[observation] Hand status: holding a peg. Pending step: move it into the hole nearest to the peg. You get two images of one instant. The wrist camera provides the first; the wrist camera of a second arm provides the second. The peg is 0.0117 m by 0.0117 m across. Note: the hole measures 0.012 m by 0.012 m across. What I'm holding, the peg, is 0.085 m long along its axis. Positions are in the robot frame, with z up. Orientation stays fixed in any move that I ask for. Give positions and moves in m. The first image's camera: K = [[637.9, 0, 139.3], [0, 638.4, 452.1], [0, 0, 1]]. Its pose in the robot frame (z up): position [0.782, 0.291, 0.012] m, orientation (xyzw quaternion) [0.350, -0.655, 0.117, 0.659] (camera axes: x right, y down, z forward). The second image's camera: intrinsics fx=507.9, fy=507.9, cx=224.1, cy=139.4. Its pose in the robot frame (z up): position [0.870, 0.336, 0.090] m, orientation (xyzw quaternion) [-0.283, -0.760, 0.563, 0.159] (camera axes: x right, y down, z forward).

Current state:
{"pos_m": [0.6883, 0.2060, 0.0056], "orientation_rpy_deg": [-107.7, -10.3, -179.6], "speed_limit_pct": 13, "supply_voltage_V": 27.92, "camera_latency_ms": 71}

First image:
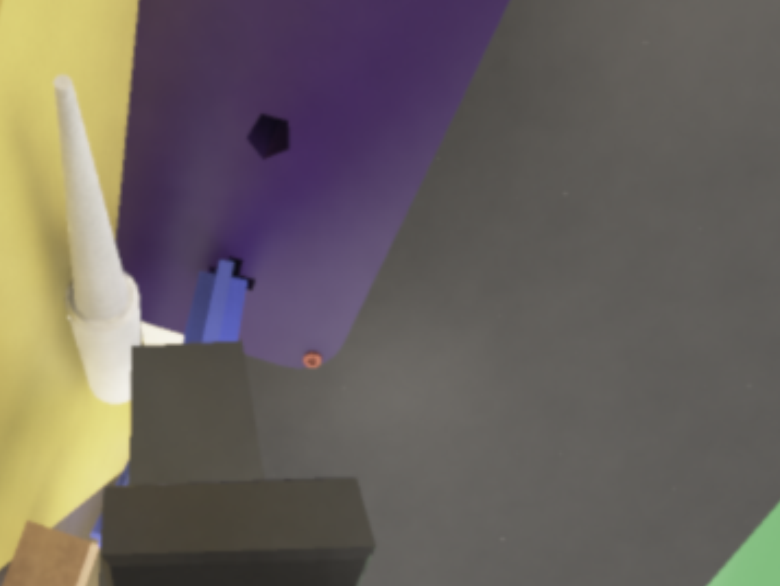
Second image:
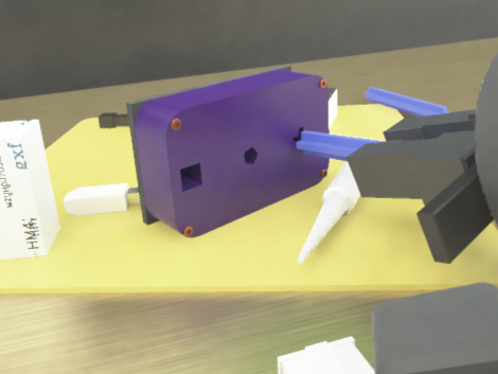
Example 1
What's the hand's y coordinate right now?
0.2060

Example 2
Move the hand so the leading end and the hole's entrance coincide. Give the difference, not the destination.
[-0.0001, -0.0023, 0.0017]

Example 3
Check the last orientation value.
[-107.7, -10.3, -179.6]
